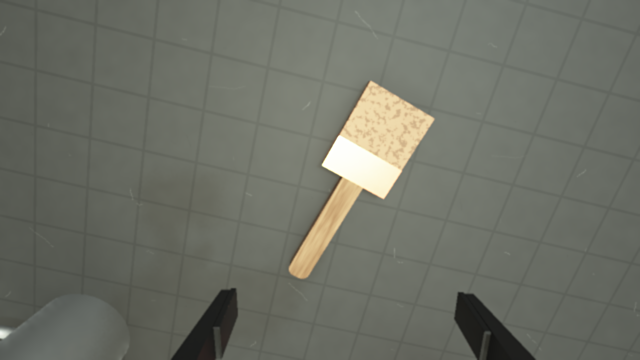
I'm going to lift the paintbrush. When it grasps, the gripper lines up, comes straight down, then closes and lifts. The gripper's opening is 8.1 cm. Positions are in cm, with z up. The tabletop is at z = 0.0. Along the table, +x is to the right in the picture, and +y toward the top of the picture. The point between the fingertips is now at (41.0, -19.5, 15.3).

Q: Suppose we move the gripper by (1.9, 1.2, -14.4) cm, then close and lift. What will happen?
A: It's held firmly, and lifts cleanly.

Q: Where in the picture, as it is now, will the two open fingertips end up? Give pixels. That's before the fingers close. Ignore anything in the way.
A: (307, 173) and (410, 174)

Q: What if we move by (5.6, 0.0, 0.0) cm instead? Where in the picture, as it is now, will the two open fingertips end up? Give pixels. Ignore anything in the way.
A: (388, 302) and (607, 305)

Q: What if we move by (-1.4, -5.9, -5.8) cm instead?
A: (244, 325) and (381, 327)

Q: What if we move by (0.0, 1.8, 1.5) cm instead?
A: (221, 281) and (481, 285)

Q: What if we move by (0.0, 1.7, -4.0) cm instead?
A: (256, 217) and (426, 220)
